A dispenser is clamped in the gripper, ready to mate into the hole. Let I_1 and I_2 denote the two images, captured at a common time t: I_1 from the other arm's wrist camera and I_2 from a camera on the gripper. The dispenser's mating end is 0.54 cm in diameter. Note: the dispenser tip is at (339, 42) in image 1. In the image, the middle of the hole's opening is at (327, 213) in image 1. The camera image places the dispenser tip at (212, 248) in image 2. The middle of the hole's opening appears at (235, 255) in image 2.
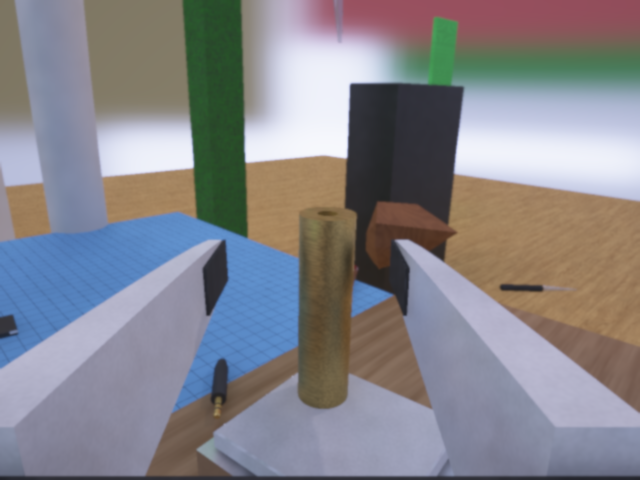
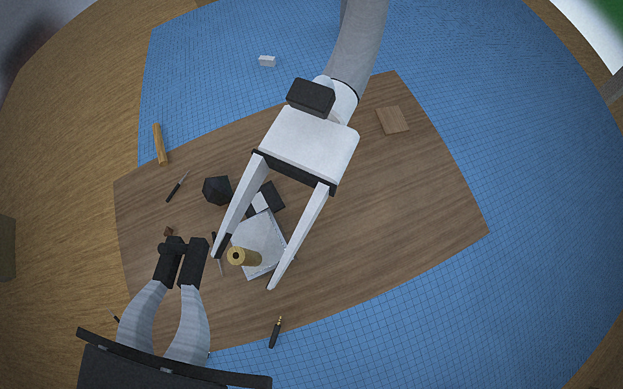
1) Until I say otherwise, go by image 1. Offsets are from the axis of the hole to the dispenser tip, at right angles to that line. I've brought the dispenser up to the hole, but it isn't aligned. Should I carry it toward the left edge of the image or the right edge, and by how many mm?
The left edge, 2 mm
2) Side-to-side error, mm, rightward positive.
2 mm
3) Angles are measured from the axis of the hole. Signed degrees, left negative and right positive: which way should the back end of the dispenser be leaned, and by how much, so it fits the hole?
+4.6°
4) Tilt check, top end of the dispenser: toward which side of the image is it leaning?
Left
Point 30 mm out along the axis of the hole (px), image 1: (330, 108)
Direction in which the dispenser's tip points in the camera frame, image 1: [0.06, 0.97, 0.25]
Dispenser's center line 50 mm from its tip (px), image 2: (176, 249)
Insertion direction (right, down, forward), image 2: [0.04, 0.30, 0.95]
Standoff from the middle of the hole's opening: 47 mm
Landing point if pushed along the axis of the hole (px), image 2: (234, 253)
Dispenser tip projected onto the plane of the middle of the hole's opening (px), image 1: (334, 214)
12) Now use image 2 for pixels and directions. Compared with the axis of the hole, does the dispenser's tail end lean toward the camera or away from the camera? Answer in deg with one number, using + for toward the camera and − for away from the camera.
+3.1
